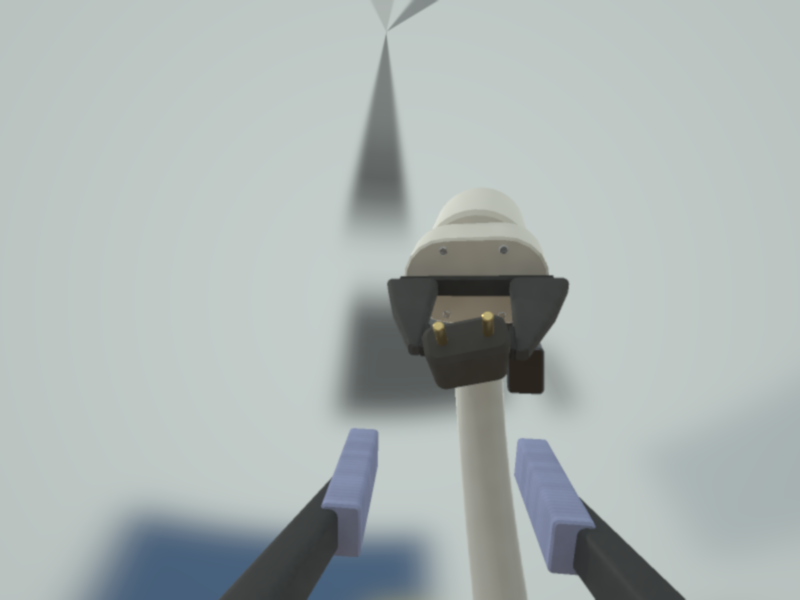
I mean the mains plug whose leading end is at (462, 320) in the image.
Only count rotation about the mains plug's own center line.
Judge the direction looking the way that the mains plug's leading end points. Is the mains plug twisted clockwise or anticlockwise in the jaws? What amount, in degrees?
clockwise, 14.3°
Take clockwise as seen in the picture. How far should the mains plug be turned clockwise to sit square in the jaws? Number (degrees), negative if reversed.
+14.3
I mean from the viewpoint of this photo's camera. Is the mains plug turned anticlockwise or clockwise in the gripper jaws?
anticlockwise
